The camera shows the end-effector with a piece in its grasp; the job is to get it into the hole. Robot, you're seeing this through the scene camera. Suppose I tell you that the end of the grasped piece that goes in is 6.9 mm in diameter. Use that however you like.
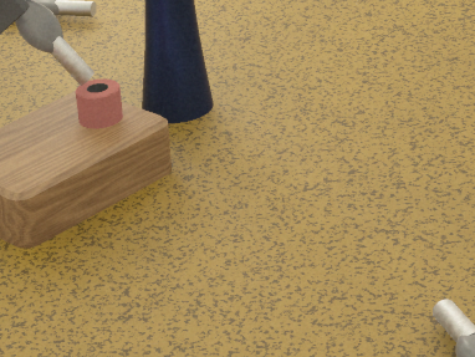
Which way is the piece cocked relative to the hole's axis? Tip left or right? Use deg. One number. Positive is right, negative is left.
36
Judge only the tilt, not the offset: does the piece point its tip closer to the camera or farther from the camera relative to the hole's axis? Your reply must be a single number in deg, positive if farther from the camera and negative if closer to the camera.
-11
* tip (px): (87, 79)
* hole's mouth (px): (97, 87)
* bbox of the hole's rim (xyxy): [87, 83, 107, 92]
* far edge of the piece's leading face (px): (88, 76)
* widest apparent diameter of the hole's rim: 21 px
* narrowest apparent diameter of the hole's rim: 9 px
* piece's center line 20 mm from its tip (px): (50, 39)
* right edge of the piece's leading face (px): (94, 72)
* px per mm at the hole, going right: 2.8
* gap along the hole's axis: 3.5 mm
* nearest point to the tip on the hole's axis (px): (96, 79)
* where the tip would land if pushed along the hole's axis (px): (88, 87)
